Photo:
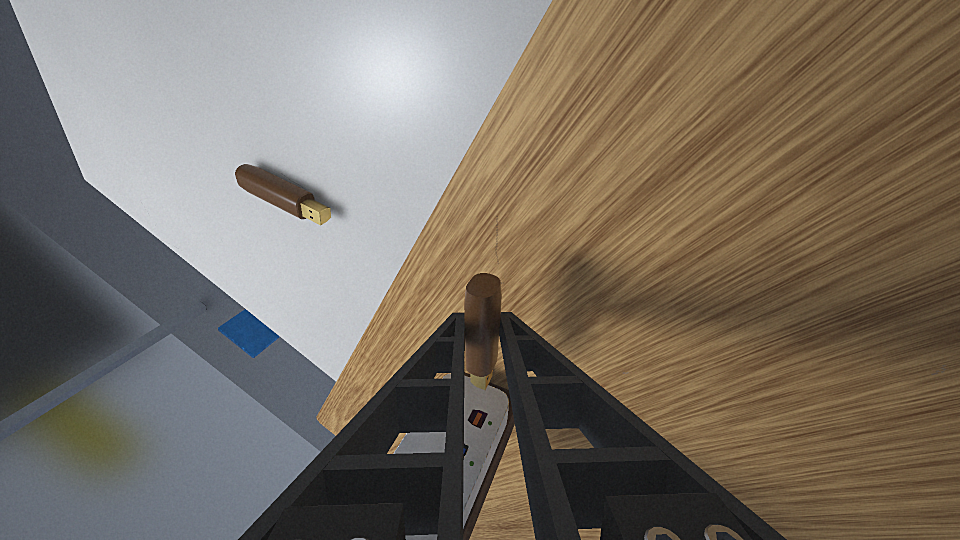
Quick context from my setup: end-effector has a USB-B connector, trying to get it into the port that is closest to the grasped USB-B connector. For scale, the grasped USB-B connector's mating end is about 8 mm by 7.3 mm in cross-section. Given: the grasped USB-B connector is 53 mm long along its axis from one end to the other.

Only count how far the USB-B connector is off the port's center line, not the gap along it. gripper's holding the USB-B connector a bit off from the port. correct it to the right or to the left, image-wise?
to the left

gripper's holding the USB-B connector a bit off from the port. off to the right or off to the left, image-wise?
to the right
